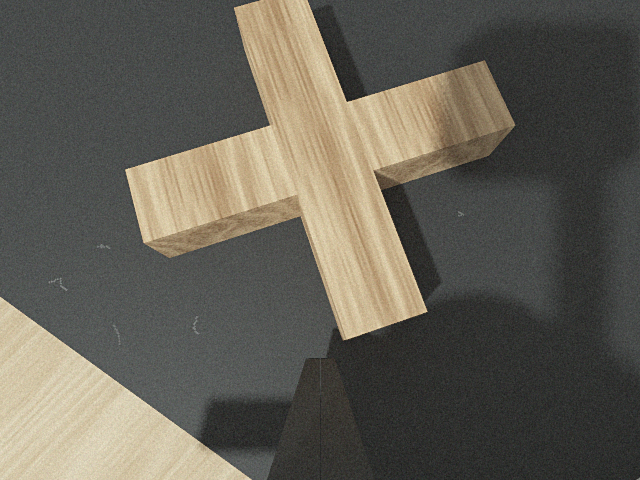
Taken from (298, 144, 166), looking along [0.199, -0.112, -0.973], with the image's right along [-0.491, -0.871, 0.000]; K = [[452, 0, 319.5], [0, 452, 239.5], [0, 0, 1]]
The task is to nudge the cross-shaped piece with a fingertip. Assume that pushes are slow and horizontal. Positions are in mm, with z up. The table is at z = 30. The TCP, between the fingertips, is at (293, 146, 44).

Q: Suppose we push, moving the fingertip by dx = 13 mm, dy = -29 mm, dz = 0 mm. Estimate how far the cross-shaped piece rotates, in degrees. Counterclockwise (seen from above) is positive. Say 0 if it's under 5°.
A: 18
